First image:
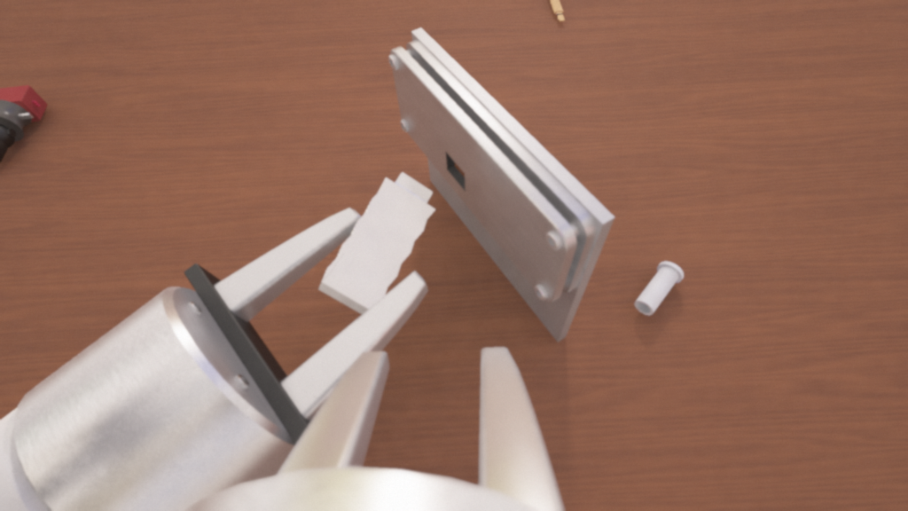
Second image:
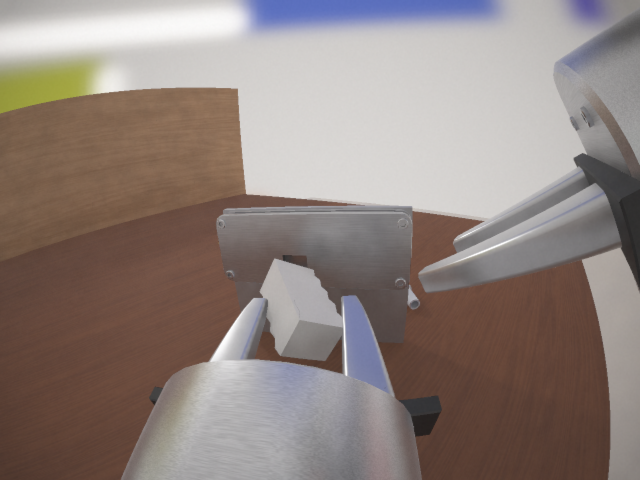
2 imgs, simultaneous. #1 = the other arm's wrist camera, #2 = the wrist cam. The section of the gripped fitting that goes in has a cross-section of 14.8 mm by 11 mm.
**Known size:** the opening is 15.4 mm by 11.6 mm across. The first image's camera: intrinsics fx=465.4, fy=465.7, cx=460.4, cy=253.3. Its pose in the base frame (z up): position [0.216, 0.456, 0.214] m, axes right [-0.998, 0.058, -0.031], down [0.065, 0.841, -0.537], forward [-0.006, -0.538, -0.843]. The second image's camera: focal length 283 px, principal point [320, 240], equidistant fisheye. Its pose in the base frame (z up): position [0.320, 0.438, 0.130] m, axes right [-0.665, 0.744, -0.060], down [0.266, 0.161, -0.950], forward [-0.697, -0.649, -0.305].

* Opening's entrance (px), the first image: [455, 171]
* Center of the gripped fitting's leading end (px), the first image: [414, 186]
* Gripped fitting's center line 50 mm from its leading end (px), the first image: [351, 289]
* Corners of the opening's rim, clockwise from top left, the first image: [445, 151], [464, 173], [465, 191], [447, 169]
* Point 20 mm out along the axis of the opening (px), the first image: [414, 191]
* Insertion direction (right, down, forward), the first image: [0.85, -0.46, 0.26]
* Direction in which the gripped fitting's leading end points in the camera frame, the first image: [0.44, -0.83, 0.35]
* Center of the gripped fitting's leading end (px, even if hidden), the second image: [283, 273]
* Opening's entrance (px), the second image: [295, 264]
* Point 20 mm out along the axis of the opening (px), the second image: [284, 278]
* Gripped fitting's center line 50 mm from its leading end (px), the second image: [310, 334]
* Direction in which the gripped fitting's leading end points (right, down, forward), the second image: [-0.32, -0.40, 0.86]
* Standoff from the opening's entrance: 19.8 mm
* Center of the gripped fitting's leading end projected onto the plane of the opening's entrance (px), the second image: [294, 259]
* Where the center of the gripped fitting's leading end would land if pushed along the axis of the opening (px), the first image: [455, 166]
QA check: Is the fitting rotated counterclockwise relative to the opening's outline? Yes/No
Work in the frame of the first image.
No
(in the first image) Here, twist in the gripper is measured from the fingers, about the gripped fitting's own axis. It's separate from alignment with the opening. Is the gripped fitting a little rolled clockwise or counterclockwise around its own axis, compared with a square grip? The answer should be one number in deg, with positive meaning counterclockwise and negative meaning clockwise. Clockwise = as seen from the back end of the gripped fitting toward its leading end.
-32
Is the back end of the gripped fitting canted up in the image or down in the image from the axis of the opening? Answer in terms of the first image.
Down
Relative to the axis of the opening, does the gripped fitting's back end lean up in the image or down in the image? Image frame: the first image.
Down
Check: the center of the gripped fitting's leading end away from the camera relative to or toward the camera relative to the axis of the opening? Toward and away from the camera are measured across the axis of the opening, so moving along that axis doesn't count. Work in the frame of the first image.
Toward
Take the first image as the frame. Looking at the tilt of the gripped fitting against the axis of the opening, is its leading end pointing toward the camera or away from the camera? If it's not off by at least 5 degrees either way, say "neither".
Away
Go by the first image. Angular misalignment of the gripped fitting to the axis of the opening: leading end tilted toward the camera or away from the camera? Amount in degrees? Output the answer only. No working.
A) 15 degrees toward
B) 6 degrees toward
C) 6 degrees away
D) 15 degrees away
D
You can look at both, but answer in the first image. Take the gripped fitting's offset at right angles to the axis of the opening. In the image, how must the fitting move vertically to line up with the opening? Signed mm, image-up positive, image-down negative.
-1.9 mm
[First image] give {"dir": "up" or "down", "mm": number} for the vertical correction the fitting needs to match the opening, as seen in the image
{"dir": "down", "mm": 1.9}
